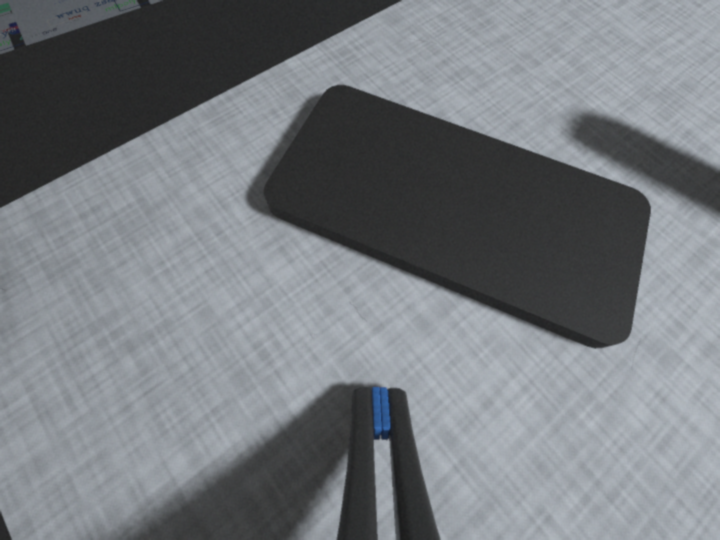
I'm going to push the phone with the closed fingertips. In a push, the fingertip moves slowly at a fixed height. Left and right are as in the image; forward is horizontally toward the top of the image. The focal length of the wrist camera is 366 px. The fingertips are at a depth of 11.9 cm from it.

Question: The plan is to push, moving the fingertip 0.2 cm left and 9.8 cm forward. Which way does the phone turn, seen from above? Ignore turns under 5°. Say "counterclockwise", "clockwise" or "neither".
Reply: clockwise

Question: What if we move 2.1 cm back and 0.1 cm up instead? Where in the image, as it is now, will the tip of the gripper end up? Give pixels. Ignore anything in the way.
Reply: (380, 464)
